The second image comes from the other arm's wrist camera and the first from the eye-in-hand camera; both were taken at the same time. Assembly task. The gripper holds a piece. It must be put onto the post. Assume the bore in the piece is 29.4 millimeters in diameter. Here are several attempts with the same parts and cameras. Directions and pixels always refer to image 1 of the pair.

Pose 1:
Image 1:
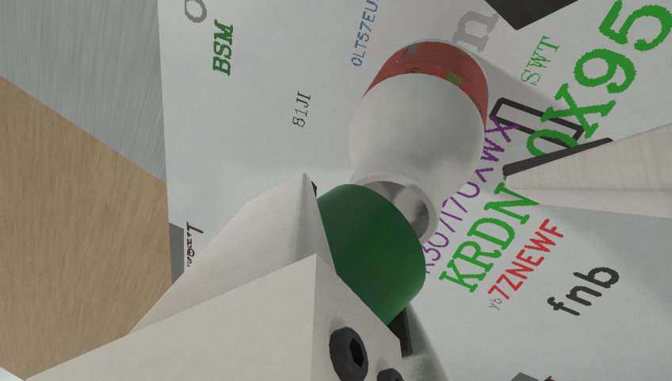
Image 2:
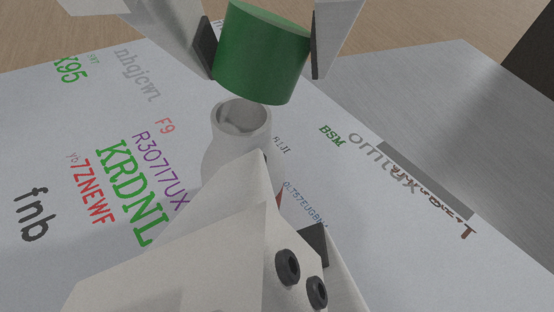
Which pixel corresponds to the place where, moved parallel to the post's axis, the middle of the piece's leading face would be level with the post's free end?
(385, 200)
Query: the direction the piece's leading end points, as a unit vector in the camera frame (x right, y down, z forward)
[0.67, -0.41, 0.62]

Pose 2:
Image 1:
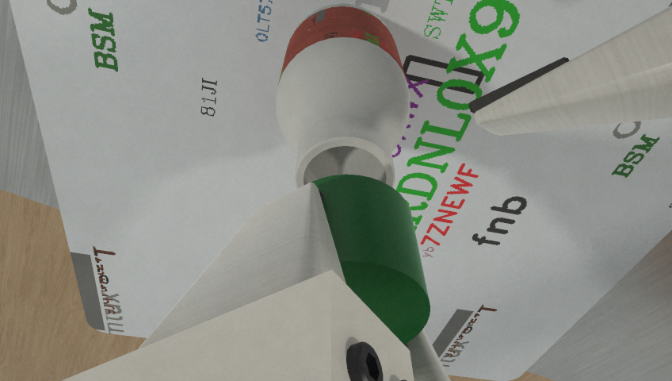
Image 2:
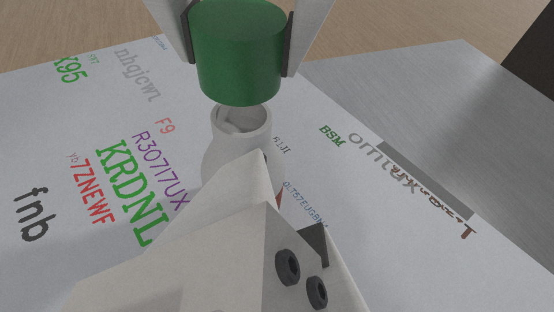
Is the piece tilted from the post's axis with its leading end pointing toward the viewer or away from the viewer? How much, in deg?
0°
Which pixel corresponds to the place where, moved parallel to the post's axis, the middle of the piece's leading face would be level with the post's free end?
(344, 180)
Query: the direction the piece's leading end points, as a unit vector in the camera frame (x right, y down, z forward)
[0.00, -0.63, 0.77]

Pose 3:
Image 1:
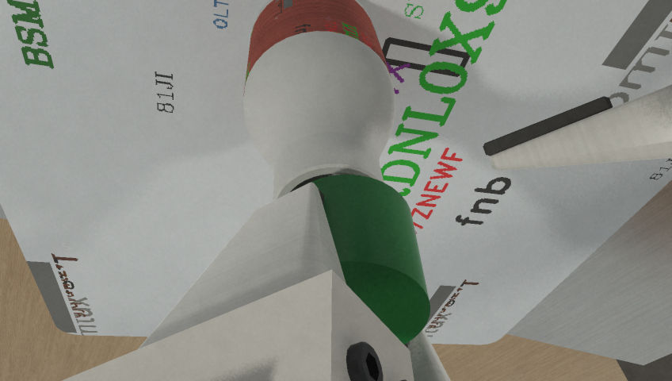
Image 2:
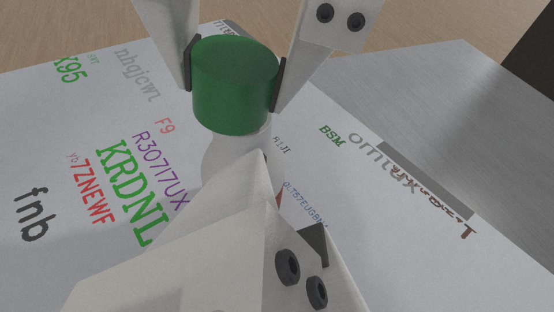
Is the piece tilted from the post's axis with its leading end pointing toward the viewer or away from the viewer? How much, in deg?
Away, 6°
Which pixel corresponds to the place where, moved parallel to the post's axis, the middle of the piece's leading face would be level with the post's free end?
(344, 215)
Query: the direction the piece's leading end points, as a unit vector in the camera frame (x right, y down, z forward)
[0.00, -0.63, 0.77]
